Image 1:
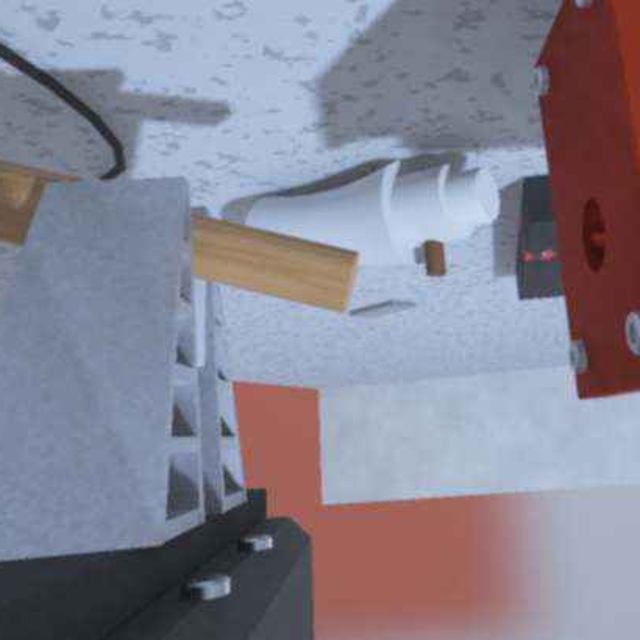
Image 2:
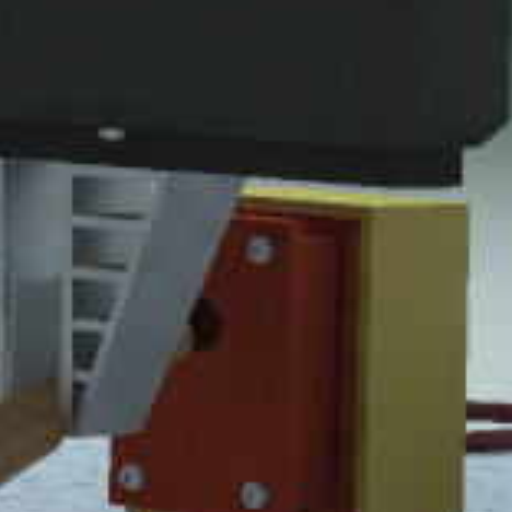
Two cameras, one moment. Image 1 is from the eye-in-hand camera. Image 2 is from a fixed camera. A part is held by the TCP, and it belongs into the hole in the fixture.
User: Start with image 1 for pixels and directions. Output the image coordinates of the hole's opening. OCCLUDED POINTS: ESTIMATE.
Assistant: (593, 235)

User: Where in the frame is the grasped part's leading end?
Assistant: (351, 282)

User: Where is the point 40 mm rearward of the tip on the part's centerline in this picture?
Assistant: (74, 217)

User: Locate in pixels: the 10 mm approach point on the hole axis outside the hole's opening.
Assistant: (515, 239)

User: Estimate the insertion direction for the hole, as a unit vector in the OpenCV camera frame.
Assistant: [0.99, -0.05, 0.11]

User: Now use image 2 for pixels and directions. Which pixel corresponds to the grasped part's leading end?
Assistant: (169, 332)

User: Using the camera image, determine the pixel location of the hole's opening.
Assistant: (198, 324)

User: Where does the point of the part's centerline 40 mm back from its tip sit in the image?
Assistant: (37, 418)

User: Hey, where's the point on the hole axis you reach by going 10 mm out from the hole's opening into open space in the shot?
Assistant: (166, 326)

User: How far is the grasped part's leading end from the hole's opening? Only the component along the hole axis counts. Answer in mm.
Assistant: 30.9 mm

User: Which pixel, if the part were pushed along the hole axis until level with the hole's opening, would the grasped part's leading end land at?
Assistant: (270, 325)

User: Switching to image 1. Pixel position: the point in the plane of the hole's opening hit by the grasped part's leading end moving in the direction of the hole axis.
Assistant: (566, 268)

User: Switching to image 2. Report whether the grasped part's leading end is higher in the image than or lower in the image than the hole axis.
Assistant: Lower

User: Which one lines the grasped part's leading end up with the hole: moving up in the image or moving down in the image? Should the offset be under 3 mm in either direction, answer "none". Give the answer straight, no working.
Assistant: none

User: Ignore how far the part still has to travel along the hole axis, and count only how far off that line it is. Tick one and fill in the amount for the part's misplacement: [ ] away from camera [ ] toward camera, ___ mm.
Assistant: Toward camera, 14.3 mm

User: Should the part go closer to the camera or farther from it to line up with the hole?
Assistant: Farther

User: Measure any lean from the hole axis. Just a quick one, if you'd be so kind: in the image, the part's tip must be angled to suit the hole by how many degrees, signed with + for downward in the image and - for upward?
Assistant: +17°

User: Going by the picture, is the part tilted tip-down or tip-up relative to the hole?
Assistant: tip-up
